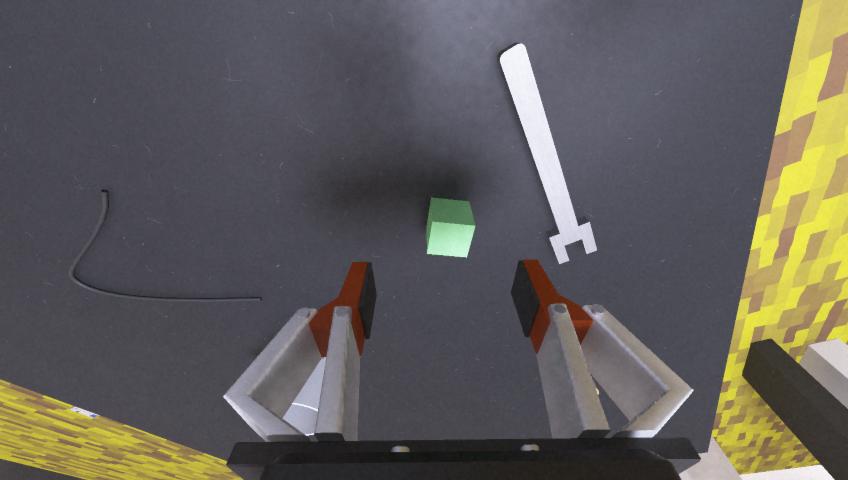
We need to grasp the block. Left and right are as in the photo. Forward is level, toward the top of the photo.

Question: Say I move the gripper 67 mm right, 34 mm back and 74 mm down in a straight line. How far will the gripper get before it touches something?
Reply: All the way
